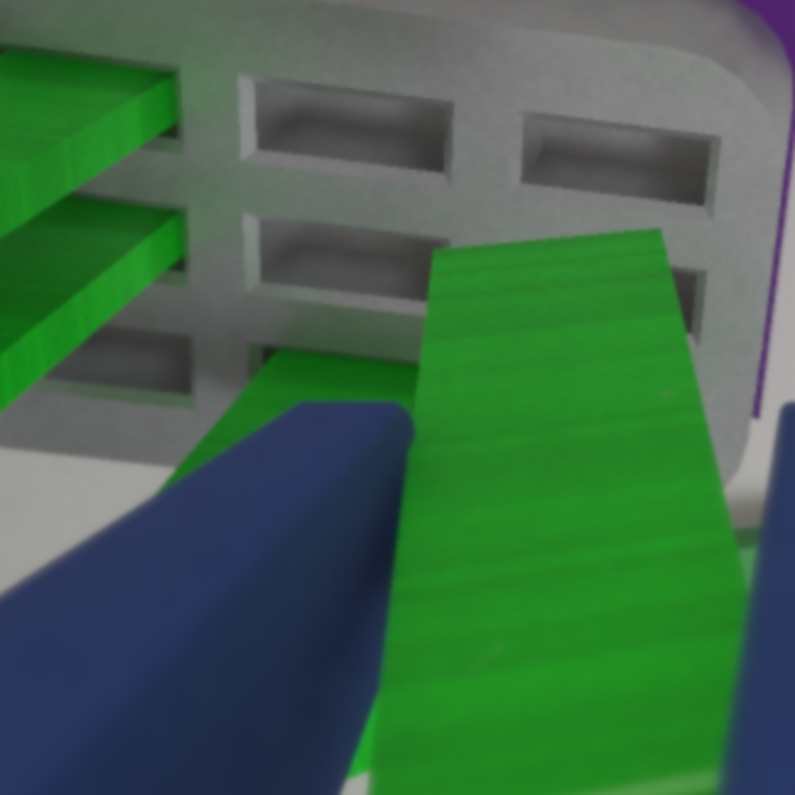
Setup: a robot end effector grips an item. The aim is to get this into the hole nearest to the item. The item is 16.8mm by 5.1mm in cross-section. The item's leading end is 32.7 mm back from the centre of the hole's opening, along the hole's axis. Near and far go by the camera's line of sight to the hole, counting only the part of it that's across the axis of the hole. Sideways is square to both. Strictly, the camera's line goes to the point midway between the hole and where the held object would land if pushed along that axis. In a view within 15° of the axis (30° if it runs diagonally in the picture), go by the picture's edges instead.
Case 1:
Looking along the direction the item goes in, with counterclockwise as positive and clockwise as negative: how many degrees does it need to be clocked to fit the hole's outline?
-8°

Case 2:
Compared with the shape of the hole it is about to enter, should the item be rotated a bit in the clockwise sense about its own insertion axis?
Yes

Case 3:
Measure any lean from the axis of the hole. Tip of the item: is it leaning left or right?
Left.

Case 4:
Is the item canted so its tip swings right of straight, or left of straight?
Left

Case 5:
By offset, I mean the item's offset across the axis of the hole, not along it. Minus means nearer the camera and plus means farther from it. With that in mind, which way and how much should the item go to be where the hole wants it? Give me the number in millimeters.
+4.2 mm

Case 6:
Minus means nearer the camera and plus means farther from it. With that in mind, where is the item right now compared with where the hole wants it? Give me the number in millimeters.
-4.2 mm
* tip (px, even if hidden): [552, 265]
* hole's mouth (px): [613, 166]
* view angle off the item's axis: 26 deg
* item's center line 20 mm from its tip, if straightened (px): [482, 399]
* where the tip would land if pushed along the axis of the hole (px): [623, 127]
